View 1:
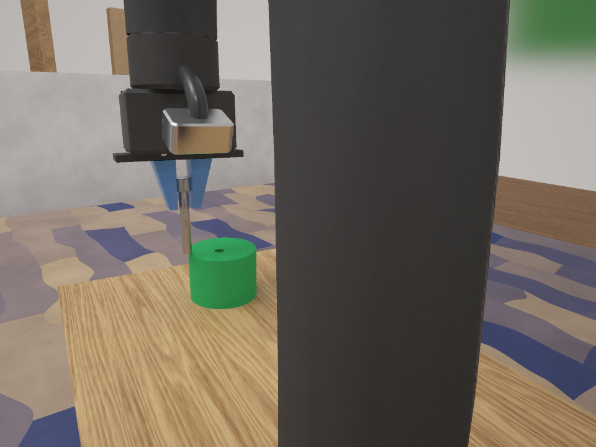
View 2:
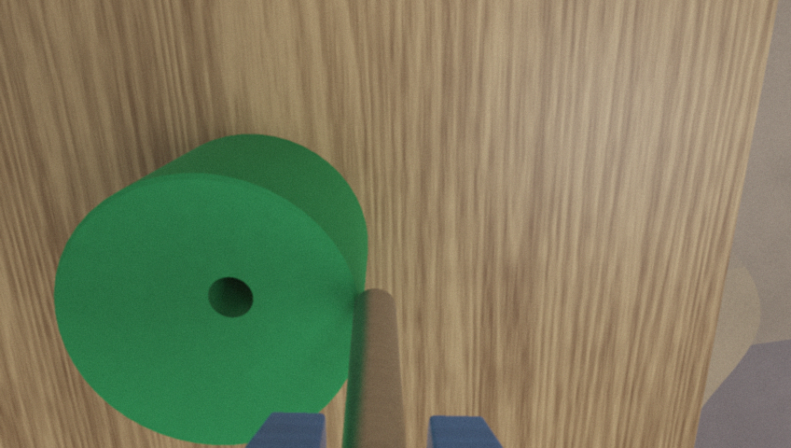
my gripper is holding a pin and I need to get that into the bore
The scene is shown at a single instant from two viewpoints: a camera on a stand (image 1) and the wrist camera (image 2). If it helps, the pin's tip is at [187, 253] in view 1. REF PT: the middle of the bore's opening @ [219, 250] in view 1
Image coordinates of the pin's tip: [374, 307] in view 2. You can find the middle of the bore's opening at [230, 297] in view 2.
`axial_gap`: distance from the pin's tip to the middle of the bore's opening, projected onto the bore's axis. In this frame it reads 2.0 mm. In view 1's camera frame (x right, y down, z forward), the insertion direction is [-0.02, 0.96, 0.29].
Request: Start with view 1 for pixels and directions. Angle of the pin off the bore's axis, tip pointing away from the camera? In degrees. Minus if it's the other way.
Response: 1
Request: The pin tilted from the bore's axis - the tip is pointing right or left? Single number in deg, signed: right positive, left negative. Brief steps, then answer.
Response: Tip at [187, 253]
50 mm back along its center line: [183, 199]
If it were straight, that would be at [184, 199]
The difference has a component of 0.7 px left
At about 1.18 px/mm, that's 0.7 / 1.18 = 0.6 mm
Its tail end leans asin(0.6 / 50) = 1° that way, so its tip points right
=> 1
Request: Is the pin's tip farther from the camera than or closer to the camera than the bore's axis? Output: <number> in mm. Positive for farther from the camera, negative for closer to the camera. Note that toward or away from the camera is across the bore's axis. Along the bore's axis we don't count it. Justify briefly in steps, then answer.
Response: View 1: tip at [187, 253], bore at [219, 250]
View 2: tip at [374, 307], bore at [230, 297]
Let g be the gap along the axis, d the offset away from view 1's camera, and s the offset to the right in view 1
s ≈ -29.1 mm
In view 1 it looks -0.9 mm out along the axis: 0.94 g + 0.34 d + 0.01 s = -0.9
In view 2 it looks -11.9 mm out along the axis: 0.5 g + 0.83 d + 0.24 s = -11.9
Solving: g = 1.9 mm, d = -7.1 mm
=> -7.1
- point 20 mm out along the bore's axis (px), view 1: [218, 230]
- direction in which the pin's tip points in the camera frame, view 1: [-0.01, 0.95, 0.30]
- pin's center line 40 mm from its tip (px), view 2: [373, 441]
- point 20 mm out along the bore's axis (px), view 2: [199, 349]
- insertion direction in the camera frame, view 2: [-0.02, -0.32, 0.95]
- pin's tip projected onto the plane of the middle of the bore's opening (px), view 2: [375, 302]
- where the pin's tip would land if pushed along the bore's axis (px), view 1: [187, 255]
